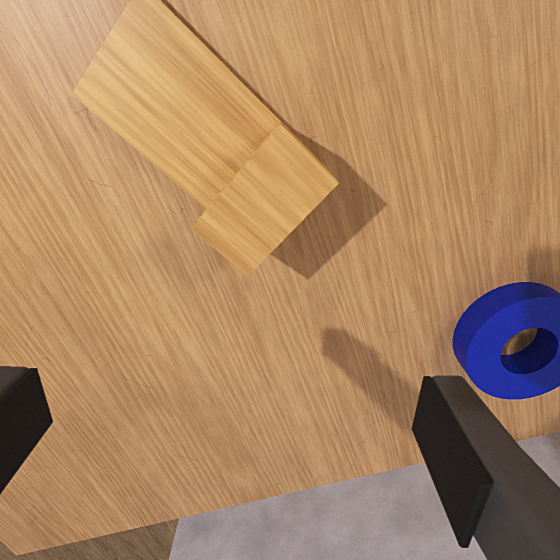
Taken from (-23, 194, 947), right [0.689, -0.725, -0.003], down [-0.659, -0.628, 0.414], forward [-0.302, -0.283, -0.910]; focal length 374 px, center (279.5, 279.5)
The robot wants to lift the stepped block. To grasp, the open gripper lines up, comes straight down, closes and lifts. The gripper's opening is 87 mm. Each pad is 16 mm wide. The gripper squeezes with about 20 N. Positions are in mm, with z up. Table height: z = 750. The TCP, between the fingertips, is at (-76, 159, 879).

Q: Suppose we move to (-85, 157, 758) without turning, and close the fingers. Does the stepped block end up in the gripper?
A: No

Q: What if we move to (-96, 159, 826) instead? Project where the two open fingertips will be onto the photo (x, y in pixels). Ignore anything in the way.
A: (100, 327) and (328, 332)
